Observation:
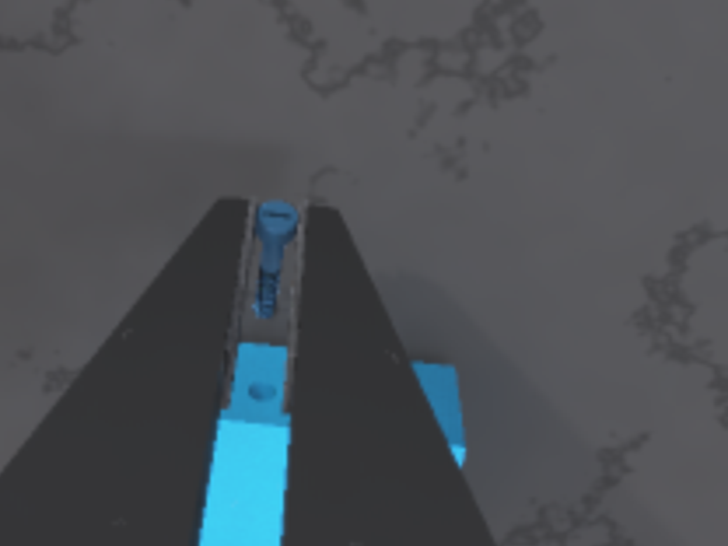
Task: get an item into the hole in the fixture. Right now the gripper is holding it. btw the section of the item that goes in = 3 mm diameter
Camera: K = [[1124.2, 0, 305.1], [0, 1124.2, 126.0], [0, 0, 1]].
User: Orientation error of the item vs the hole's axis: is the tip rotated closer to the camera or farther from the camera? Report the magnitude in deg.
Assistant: Farther, 16.0°
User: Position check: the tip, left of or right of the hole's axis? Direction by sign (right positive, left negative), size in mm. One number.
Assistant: -1
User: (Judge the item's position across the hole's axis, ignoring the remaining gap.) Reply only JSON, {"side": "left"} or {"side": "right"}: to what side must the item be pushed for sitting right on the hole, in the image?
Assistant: {"side": "right"}
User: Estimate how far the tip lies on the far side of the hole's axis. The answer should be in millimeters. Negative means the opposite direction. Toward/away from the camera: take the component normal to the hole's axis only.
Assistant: -2
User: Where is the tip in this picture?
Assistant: [264, 310]
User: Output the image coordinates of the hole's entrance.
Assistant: [262, 391]
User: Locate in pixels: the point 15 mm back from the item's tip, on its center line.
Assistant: [274, 239]
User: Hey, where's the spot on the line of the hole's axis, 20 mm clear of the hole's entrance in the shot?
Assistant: [275, 278]
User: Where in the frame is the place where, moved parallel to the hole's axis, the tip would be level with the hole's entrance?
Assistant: [254, 398]
